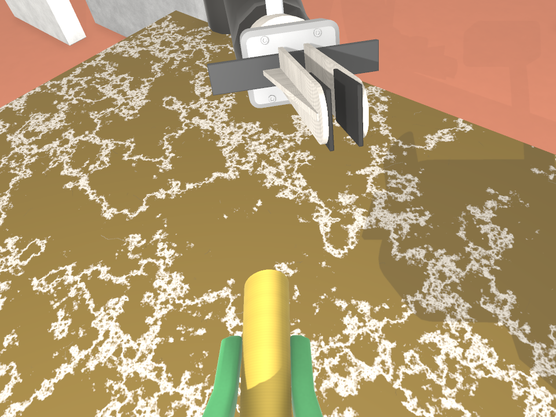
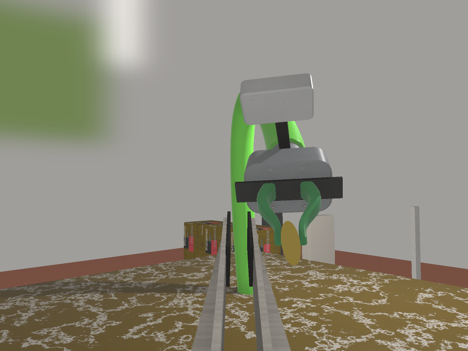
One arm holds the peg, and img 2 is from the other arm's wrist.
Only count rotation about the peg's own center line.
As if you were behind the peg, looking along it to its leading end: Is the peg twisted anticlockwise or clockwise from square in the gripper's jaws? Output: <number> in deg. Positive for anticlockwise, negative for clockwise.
-7
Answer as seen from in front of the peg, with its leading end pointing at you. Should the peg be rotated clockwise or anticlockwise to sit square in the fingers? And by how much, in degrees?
clockwise, 7°
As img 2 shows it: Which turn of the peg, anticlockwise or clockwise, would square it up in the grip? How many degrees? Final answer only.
clockwise, 7°
